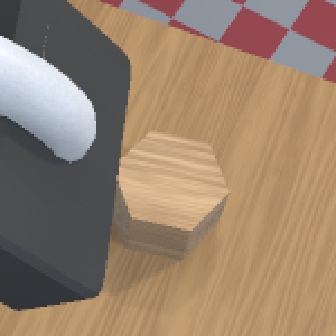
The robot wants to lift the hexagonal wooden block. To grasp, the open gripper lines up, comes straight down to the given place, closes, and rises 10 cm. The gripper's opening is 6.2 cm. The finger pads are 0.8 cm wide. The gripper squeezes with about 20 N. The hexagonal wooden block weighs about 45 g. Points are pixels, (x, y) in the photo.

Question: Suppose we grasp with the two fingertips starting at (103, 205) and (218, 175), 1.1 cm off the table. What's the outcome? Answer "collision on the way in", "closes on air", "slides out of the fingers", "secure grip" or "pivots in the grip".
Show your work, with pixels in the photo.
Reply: Way in: clear.
The fingers overlap it by 2.4 cm from their tips.
Width at the pads: 4.9 cm
Once gripped, the pads press on it head-on.
Weight: about 45 g
Center of mass: (166, 196), 0.7 cm horizontally from the middle of where it's gripped
The pads can hold that.
Answer: secure grip
